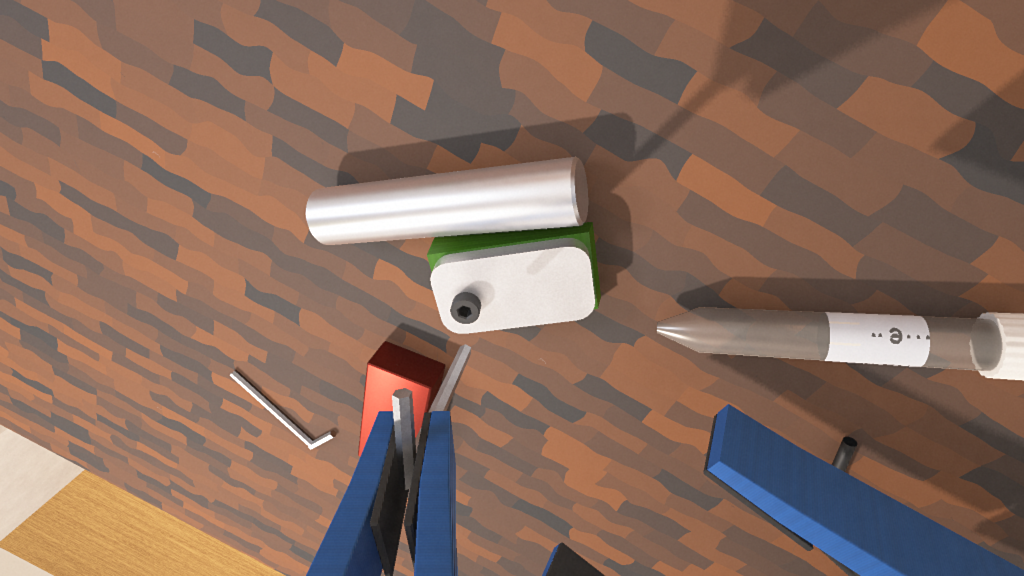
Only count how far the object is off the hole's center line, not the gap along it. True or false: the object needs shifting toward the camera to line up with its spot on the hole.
True
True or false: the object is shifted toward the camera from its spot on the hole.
False
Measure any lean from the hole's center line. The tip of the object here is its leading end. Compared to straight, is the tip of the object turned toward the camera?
No
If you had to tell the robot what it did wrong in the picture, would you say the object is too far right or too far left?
I'd say it's too far right.
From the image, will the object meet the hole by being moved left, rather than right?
Yes
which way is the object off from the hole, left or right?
right
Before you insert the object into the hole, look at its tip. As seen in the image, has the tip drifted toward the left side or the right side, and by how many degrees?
The right side, 6 degrees
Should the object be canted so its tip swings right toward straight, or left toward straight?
Left
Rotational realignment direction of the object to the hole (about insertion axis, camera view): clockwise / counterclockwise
counterclockwise
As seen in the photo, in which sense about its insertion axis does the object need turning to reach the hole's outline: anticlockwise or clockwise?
anticlockwise
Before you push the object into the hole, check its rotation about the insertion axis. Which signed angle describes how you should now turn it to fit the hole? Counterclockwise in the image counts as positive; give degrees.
+10°
